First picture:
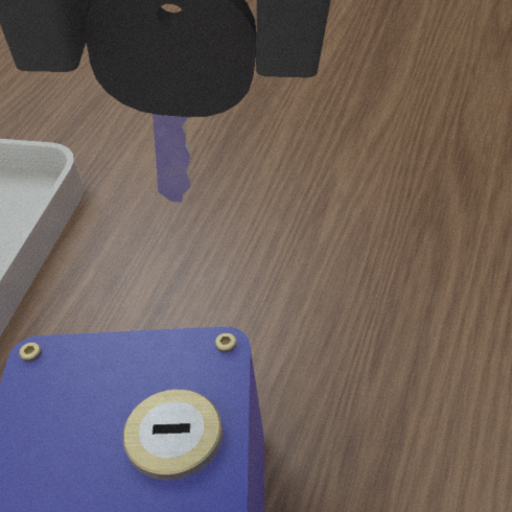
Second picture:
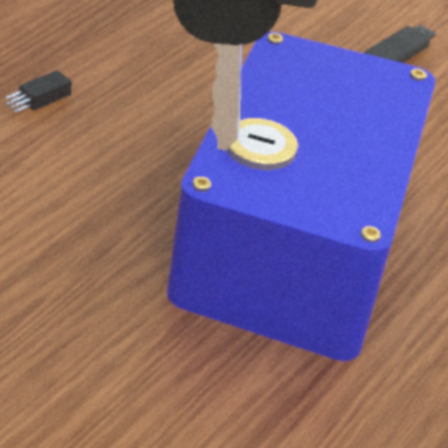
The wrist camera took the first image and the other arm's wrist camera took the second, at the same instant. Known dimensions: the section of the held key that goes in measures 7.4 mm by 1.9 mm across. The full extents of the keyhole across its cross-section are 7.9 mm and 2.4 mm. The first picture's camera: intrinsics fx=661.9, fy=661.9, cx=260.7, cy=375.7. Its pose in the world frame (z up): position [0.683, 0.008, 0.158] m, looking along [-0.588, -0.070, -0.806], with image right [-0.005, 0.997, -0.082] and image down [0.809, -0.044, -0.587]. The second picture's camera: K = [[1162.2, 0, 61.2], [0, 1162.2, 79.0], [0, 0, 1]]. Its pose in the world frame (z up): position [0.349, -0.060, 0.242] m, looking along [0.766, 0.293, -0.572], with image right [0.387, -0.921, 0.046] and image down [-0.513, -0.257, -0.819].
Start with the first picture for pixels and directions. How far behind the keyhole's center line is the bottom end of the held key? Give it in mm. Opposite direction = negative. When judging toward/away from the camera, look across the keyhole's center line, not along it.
38.7
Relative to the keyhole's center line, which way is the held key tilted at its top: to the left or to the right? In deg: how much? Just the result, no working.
5° right
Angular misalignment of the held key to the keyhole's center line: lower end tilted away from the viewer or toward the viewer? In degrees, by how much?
19° away
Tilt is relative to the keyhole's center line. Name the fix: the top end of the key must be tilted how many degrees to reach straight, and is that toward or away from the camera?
19 degrees away from the camera
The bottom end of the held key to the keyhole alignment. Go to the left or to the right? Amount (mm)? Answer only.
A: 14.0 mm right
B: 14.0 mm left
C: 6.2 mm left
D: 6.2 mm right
B
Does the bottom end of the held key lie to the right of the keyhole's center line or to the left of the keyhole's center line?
Right
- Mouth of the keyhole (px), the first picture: x=171, y=428
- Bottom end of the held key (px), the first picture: x=176, y=198
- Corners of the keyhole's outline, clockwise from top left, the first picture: x=153, y=424, x=190, y=423, x=190, y=433, x=151, y=434
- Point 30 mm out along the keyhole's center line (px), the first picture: x=137, y=335
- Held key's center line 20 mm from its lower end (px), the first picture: x=175, y=133
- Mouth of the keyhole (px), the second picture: x=261, y=139
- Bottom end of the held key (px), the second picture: x=223, y=148
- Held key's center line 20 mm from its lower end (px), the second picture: x=225, y=68
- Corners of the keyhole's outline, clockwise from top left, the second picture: x=249, y=133, x=276, y=140, x=274, y=145, x=246, y=137
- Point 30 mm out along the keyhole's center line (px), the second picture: x=277, y=50
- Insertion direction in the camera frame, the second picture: [-0.05, 0.82, 0.57]
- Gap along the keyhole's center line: 25.1 mm
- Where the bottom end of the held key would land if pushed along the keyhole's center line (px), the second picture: x=210, y=225
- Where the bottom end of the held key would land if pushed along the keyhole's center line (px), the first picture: x=196, y=282
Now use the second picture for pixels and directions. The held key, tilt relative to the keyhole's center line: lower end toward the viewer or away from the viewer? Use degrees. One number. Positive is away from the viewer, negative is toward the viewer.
-18
